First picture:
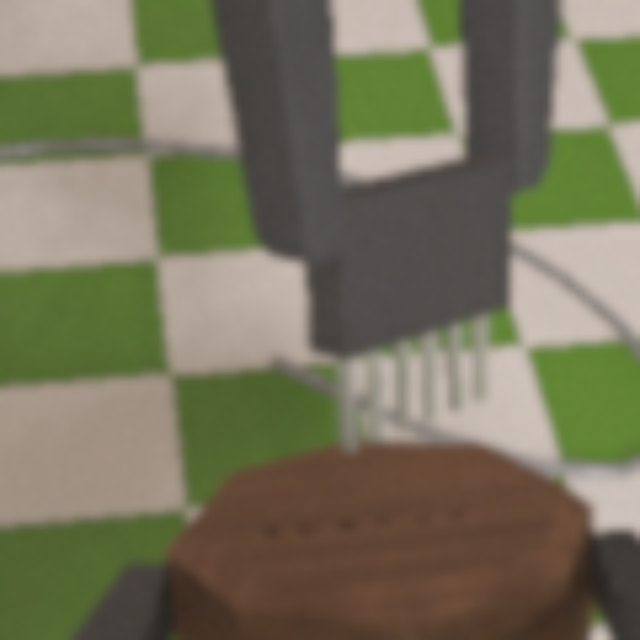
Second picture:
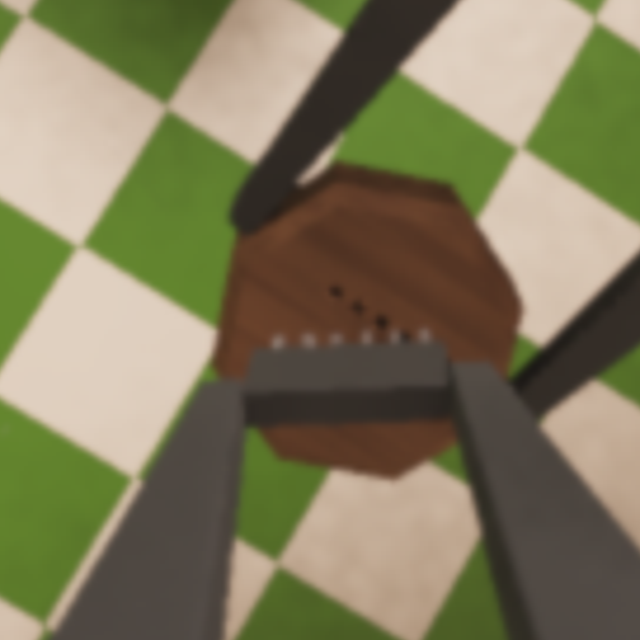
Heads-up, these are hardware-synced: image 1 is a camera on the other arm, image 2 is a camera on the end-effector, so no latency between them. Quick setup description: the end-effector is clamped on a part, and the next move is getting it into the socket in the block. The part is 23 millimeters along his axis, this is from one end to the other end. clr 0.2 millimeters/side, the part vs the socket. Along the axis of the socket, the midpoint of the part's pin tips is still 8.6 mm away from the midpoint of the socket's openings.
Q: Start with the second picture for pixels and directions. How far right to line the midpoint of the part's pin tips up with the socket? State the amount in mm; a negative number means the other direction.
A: 5.1

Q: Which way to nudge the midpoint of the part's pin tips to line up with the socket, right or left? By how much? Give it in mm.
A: 5.1 mm right

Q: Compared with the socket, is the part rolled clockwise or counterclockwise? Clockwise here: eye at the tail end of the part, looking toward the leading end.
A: Counterclockwise

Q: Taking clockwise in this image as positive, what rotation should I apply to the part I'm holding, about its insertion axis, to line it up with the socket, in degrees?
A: +37°

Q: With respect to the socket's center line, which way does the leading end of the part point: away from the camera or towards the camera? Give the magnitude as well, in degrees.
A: 0°

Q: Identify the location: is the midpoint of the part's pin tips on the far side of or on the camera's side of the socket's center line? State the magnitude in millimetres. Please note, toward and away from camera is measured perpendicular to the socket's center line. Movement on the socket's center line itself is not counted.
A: 2.4 mm to the camera's side

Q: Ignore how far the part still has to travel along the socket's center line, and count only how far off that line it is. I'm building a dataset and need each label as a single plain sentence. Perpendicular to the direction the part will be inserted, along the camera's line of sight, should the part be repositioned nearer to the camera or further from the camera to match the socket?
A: It should be repositioned further from the camera.
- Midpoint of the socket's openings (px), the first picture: (364, 521)
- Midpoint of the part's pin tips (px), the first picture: (416, 424)
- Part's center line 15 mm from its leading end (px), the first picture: (412, 264)
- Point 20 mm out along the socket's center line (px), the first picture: (351, 315)
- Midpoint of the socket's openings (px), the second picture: (392, 330)
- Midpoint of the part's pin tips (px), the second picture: (352, 336)
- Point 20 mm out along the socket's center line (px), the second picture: (398, 385)
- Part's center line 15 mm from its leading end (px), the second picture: (348, 380)
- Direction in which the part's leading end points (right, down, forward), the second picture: [0.07, -0.31, 0.95]
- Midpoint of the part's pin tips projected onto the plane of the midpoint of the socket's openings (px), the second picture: (351, 315)
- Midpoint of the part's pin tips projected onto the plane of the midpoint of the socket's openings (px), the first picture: (420, 510)
